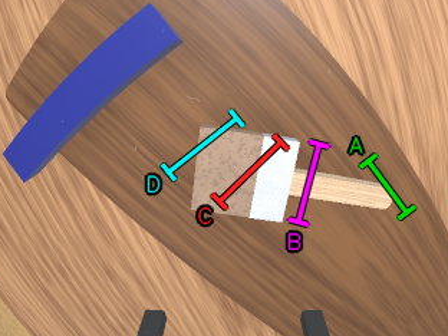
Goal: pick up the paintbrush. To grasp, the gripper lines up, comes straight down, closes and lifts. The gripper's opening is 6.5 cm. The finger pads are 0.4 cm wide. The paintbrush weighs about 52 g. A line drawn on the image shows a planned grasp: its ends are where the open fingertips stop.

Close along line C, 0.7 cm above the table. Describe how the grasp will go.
A finger hits the paintbrush on the way in.
